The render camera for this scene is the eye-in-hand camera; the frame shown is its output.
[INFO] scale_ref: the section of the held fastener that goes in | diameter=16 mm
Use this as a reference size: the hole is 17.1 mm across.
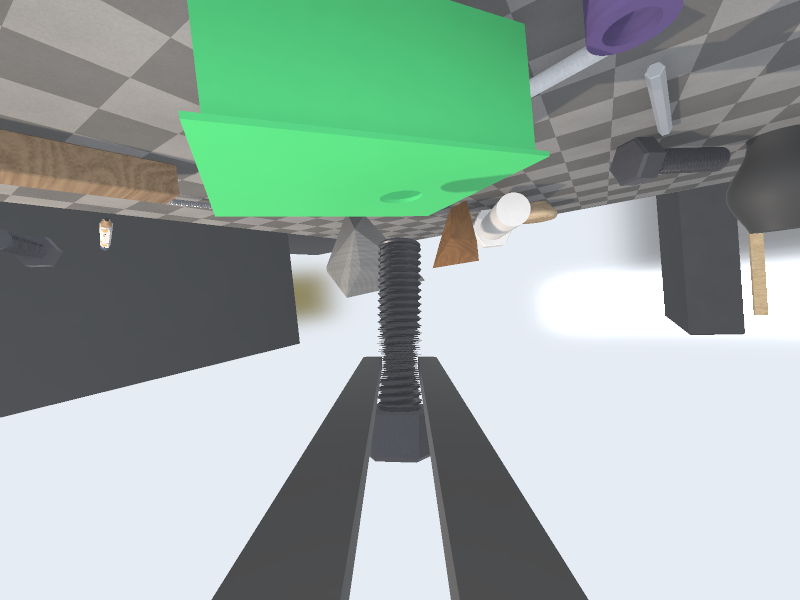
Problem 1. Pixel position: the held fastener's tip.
(399,244)
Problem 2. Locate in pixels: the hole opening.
(401,197)
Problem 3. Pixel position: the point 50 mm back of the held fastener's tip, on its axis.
(399,382)
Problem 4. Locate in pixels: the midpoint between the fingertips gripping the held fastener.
(400,362)
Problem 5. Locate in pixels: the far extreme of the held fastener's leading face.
(400,250)
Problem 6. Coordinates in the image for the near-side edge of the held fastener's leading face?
(399,237)
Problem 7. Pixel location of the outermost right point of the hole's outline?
(422,194)
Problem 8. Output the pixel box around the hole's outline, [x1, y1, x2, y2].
[379, 190, 422, 203]
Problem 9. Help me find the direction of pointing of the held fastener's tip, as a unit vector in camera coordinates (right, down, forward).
[0.00, -0.99, 0.17]
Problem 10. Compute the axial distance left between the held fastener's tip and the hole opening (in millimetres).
20 mm
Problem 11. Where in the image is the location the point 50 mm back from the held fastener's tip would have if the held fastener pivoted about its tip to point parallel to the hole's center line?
(413,377)
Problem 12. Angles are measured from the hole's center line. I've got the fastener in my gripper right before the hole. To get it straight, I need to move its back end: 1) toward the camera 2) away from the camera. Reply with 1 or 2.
2
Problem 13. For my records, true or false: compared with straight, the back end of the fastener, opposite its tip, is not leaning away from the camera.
True
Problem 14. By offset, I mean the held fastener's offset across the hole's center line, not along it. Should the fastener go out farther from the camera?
Yes
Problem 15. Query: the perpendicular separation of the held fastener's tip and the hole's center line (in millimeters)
10 mm
